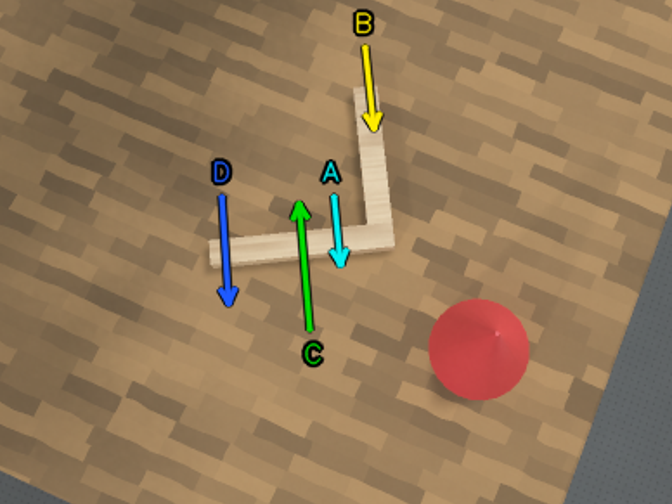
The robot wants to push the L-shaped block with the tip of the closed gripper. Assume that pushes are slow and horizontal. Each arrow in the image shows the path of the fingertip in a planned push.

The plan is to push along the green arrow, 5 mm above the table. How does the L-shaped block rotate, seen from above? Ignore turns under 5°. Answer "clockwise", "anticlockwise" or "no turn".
clockwise
